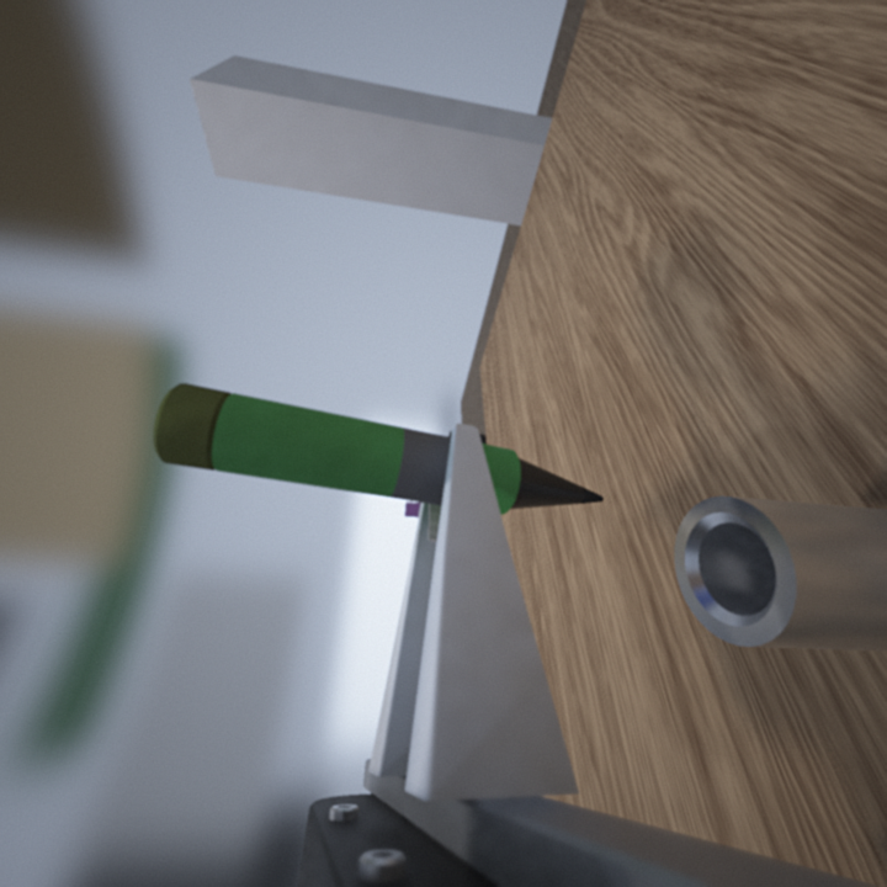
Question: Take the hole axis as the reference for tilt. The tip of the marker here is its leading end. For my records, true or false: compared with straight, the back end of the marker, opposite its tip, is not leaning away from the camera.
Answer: True
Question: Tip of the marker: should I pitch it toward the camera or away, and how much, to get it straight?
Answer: Toward, 9°
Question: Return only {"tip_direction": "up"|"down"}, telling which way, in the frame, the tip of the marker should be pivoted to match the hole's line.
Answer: {"tip_direction": "up"}
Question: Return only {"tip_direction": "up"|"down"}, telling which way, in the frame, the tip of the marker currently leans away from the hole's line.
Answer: {"tip_direction": "down"}
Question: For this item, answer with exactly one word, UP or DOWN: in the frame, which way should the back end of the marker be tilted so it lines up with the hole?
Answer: DOWN
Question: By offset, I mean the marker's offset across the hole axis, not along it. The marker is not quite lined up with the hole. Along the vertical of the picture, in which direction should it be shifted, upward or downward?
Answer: Downward
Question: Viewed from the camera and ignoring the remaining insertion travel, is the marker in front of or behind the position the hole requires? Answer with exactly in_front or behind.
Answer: behind
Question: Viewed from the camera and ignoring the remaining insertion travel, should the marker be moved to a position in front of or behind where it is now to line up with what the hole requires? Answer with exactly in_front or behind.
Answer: in_front
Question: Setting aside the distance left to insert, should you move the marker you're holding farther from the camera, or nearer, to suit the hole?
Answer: Nearer
